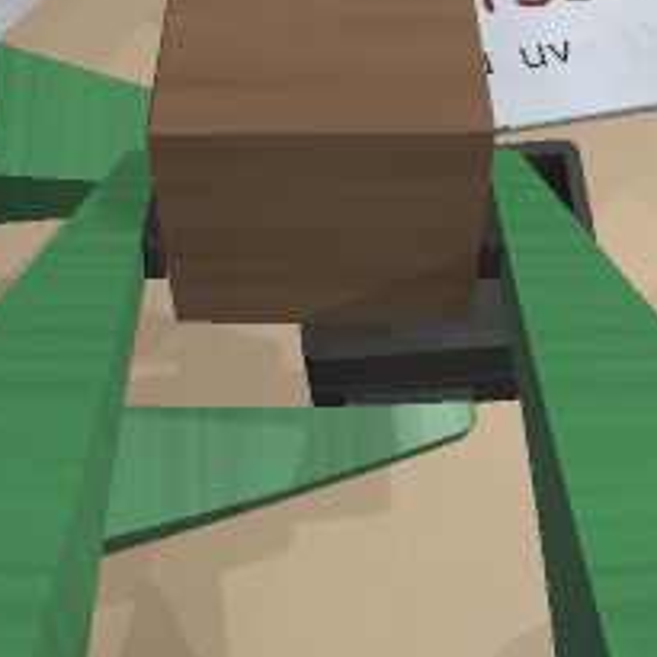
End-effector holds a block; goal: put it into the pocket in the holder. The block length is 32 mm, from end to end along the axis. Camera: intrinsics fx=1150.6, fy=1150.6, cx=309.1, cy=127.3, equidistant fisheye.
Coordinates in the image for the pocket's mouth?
(447, 244)
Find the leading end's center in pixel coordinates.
(323, 249)
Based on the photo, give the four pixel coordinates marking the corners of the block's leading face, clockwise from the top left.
(194, 185), (452, 183), (466, 320), (180, 321)
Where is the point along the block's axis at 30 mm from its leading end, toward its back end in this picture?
(320, 68)
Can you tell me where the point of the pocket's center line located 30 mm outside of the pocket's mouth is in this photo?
(458, 138)
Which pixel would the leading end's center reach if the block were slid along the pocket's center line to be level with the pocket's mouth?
(330, 308)
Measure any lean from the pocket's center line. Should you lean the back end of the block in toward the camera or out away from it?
toward
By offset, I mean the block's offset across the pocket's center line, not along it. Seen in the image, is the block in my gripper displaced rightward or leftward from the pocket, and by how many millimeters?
Leftward, 17 mm
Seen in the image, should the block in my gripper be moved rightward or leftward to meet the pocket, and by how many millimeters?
Rightward, 17 mm
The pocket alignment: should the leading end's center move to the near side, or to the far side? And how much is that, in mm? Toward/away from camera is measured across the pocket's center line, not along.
Far side, 10 mm
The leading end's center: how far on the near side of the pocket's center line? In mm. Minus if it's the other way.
10
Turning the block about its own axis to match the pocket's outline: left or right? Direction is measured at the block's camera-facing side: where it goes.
Right
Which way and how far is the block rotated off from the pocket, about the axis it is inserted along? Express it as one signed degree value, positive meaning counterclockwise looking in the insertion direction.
-3°
